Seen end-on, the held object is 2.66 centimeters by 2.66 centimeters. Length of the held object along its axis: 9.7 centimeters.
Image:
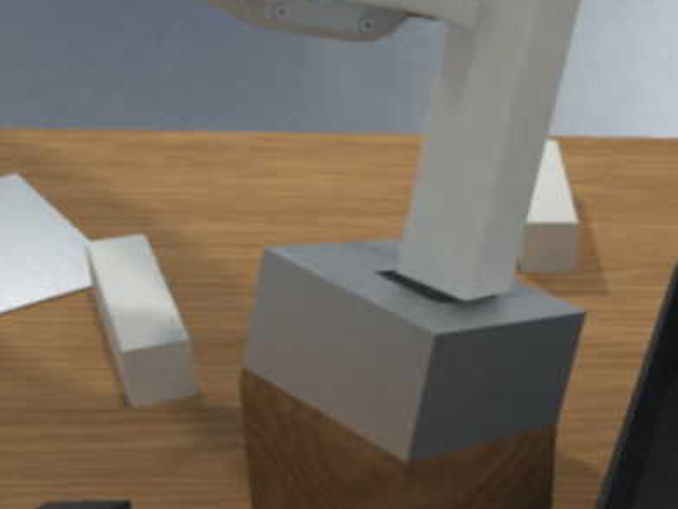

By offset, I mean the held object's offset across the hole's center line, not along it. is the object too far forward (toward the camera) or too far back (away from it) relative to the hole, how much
too far forward, 3 mm
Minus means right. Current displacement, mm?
-5 mm
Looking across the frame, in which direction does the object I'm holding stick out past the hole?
To the right.
